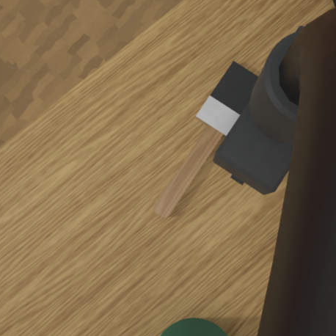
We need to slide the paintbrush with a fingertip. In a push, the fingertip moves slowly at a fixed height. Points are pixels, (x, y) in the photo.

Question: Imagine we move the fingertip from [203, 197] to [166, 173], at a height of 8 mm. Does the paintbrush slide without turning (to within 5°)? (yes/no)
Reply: no
